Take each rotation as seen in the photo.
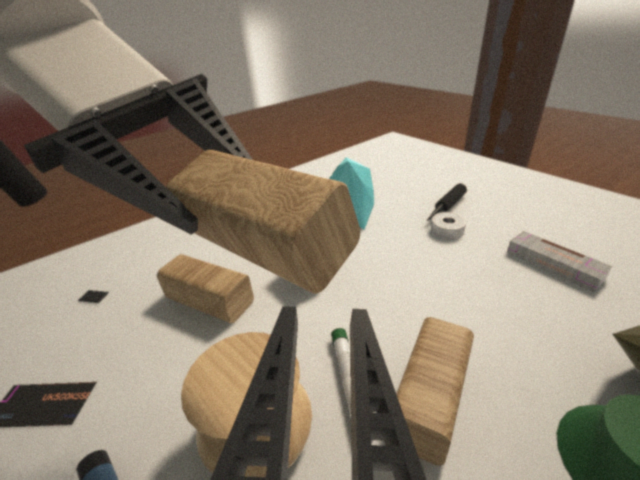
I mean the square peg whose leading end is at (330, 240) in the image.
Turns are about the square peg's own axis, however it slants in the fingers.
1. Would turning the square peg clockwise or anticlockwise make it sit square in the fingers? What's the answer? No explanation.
Clockwise
